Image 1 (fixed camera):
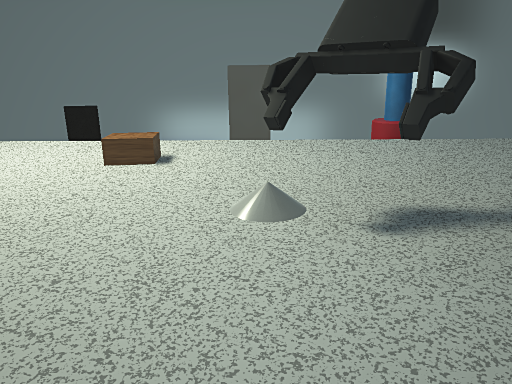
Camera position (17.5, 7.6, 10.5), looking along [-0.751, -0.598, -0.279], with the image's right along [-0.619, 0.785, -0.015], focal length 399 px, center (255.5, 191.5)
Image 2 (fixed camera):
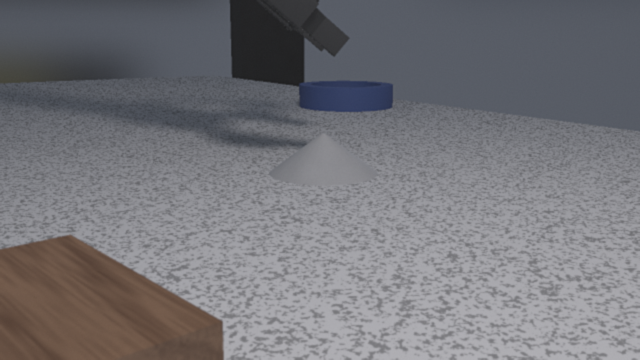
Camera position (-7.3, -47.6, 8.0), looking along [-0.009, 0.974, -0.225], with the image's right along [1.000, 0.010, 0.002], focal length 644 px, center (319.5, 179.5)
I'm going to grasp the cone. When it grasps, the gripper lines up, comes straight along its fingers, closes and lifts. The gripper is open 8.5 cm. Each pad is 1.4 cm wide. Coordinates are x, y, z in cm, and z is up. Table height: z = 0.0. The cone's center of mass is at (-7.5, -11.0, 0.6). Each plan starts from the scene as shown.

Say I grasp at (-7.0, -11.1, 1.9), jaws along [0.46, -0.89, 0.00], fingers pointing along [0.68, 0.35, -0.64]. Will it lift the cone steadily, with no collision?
No

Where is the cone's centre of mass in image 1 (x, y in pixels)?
(267, 202)

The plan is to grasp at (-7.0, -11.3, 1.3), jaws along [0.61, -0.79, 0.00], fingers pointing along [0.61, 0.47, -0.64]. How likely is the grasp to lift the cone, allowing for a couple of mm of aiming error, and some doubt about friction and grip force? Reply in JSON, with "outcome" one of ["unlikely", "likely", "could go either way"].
{"outcome": "unlikely"}
